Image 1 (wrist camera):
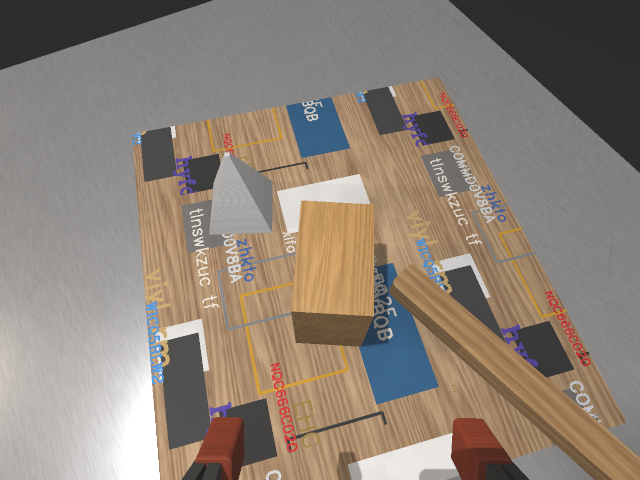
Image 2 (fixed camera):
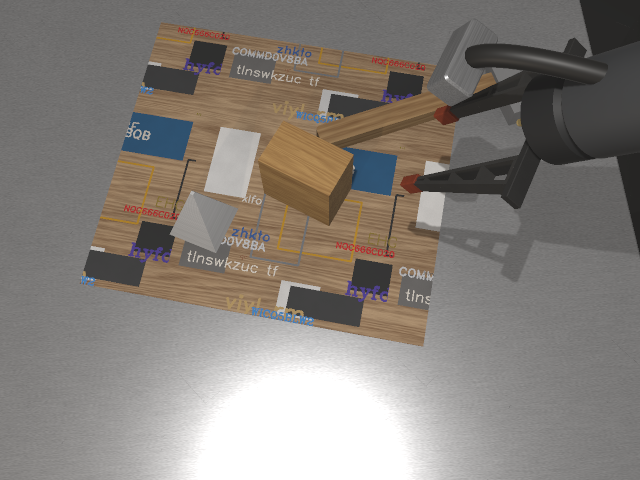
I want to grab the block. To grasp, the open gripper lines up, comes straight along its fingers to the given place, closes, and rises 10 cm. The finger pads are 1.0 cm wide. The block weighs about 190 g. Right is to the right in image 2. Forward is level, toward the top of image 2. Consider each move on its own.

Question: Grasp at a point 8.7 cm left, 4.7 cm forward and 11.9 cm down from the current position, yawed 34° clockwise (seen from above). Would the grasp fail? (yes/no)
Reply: yes

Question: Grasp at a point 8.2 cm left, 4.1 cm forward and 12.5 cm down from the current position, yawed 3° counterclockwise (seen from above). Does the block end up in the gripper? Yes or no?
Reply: Yes

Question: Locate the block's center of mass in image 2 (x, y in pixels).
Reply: [306, 174]
